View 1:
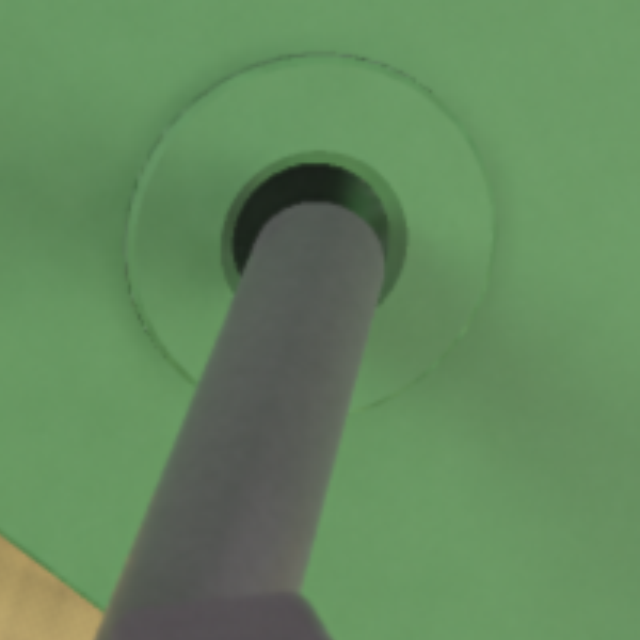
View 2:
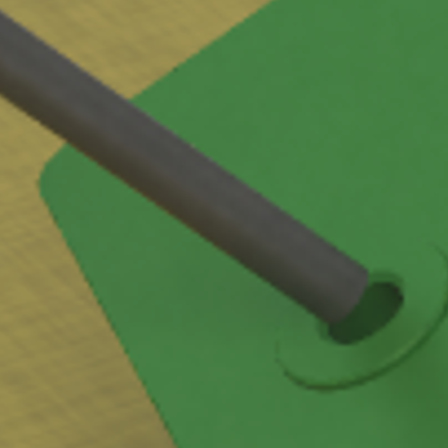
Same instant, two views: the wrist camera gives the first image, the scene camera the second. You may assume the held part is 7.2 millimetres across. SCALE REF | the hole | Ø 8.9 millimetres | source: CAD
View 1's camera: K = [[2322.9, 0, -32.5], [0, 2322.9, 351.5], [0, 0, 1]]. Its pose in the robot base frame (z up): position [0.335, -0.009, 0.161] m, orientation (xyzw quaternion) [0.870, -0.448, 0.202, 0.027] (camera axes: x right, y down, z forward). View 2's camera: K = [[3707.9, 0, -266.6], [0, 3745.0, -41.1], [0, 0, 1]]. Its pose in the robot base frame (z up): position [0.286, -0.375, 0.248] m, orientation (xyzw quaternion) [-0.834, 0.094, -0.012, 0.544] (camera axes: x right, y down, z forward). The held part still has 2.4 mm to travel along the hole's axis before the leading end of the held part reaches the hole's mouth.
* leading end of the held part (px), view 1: (318, 264)
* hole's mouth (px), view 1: (314, 244)
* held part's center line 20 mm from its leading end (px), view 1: (265, 421)
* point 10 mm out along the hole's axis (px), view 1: (356, 289)
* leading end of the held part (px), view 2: (345, 295)
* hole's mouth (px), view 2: (361, 307)
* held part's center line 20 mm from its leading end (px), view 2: (196, 190)
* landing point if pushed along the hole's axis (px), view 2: (356, 311)
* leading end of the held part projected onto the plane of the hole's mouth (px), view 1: (308, 253)

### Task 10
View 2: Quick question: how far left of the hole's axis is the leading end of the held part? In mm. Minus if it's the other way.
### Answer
+0.6

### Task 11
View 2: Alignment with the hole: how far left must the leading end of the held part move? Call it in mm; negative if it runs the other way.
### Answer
-0.6

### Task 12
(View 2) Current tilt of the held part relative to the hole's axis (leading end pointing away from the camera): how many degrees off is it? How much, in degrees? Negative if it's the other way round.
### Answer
-10

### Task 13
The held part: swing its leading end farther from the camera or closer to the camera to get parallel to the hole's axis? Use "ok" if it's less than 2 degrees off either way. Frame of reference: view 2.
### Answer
farther

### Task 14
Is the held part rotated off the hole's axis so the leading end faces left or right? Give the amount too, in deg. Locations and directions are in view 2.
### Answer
18 degrees right

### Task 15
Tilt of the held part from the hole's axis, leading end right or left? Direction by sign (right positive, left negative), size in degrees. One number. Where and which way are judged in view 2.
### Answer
+18

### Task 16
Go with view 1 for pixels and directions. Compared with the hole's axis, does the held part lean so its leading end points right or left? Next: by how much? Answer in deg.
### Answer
19 degrees right

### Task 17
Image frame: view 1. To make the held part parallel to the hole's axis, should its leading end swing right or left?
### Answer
left
